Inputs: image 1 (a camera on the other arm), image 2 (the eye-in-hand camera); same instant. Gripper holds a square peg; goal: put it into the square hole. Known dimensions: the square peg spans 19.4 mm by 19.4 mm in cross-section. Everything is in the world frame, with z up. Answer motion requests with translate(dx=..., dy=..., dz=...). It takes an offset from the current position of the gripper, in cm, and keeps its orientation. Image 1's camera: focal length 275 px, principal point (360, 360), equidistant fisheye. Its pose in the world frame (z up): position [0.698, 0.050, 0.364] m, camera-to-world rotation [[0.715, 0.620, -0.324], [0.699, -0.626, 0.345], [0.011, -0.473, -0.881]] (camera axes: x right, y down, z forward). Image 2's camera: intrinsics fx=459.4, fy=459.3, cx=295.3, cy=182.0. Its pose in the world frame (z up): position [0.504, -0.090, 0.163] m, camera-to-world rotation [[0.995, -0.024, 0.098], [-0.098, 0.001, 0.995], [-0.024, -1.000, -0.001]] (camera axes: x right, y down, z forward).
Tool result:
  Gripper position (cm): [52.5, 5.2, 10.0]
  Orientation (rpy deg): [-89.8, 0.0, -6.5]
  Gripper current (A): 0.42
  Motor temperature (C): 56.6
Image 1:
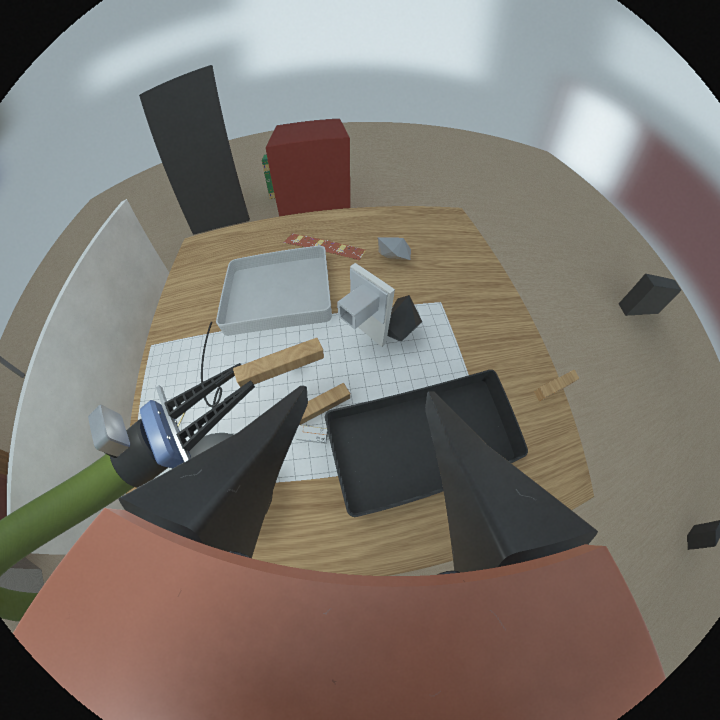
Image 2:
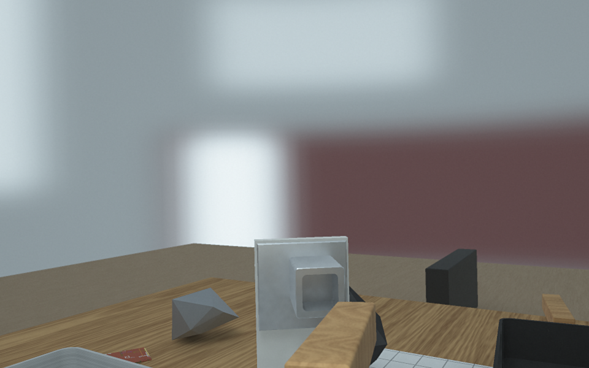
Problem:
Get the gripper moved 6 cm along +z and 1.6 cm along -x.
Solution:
translate(dx=-1.6, dy=0.0, dz=6.0)
